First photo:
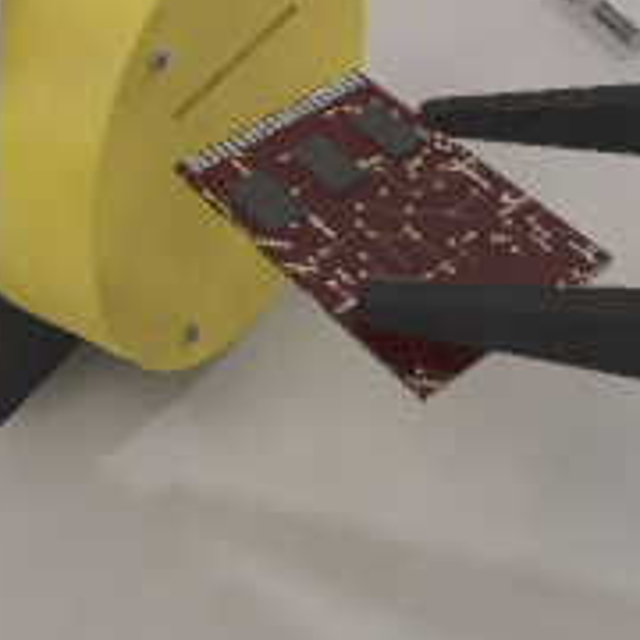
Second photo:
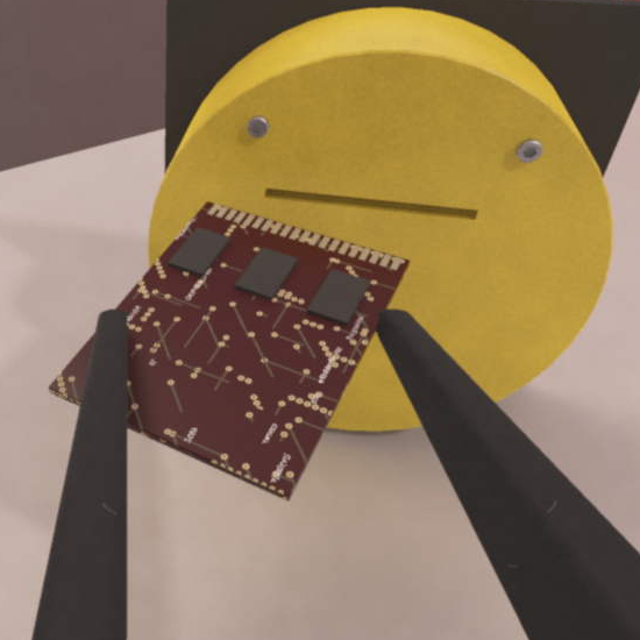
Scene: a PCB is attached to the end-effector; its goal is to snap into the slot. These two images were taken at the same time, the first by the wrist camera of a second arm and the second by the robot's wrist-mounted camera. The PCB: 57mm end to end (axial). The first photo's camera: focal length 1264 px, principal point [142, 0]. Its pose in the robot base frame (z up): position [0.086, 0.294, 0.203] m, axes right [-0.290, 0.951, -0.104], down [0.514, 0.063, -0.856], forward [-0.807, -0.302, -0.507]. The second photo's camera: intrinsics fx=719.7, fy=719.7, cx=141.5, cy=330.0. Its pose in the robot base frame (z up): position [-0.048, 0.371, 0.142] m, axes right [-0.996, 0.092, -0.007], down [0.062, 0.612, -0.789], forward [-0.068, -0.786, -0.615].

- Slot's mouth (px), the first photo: [238, 60]
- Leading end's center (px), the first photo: [267, 117]
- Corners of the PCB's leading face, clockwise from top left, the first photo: [174, 164], [353, 68], [352, 75], [174, 170]
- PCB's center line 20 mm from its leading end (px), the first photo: [347, 182]
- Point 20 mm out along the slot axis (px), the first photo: [331, 88]
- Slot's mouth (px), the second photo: [368, 203]
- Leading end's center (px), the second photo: [302, 231]
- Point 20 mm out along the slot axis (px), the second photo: [367, 252]
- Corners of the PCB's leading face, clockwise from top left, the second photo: [208, 201], [409, 259], [407, 265], [208, 207]
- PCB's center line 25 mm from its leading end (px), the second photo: [249, 309]
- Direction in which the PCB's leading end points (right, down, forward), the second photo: [0.51, -0.64, 0.57]
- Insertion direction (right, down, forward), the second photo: [0.24, -0.60, 0.76]
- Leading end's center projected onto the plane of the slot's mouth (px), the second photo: [307, 199]
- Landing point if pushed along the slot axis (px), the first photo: [201, 95]
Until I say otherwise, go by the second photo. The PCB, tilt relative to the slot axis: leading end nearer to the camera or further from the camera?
Nearer
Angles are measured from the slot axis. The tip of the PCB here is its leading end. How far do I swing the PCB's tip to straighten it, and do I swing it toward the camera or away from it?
7.4°, away from the camera
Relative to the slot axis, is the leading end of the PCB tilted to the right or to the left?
Right
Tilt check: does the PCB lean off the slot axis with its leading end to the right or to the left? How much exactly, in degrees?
Right, 17.9 deg
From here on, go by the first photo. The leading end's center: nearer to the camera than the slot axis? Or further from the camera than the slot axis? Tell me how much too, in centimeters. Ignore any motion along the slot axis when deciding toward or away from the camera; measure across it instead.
Nearer, 0.93 cm
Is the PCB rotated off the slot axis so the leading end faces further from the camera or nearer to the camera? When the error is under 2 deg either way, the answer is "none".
Further
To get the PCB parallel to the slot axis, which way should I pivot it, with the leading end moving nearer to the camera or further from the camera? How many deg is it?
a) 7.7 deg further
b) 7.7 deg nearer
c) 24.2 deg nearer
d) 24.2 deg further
b
